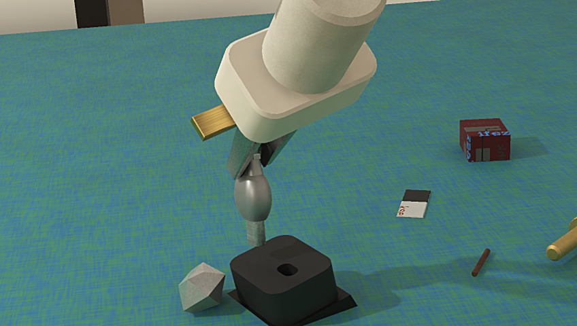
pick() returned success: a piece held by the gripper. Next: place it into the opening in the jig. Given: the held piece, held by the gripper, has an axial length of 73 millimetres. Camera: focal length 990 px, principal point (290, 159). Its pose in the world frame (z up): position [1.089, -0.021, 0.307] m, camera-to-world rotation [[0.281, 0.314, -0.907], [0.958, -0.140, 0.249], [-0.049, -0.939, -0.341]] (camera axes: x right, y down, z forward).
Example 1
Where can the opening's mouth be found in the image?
(287, 269)

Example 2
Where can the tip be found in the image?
(256, 243)

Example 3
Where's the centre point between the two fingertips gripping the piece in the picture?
(248, 165)

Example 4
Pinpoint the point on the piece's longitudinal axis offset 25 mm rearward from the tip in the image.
(253, 207)

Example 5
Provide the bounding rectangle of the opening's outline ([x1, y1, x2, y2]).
[276, 263, 298, 276]

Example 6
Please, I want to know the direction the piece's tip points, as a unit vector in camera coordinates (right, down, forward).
[0.07, 0.98, 0.19]

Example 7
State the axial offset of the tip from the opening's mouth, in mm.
13

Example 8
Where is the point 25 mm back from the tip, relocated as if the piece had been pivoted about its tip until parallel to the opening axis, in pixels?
(248, 211)

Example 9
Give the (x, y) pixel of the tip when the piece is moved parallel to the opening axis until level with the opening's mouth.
(261, 259)

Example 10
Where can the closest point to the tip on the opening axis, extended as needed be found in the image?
(283, 253)

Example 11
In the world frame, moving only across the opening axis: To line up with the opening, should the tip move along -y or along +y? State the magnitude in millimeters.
12 mm +y

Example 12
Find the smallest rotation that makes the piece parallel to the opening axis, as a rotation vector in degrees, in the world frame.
[11, 12, 2]

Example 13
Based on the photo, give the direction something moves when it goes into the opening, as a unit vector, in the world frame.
[-0.05, 0.17, -0.98]

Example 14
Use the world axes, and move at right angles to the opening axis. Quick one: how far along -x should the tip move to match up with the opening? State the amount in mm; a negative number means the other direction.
-23

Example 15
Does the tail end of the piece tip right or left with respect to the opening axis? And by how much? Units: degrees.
9 degrees right

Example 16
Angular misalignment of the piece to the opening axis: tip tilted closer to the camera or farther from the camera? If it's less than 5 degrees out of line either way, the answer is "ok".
closer

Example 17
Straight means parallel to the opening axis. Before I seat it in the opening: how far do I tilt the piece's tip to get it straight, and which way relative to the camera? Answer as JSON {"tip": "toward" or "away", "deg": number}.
{"tip": "away", "deg": 14}

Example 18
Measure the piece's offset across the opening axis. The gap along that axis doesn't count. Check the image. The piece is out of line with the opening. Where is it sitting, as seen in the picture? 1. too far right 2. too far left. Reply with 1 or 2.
2

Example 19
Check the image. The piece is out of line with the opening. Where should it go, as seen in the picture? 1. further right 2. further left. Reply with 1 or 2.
1

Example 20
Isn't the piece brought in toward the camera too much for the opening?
No

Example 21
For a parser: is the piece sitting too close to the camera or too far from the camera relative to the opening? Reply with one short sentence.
It is too far from the camera.

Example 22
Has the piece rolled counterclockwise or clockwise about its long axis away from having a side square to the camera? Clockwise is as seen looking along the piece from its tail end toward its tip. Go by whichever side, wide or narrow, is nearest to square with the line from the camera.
counterclockwise
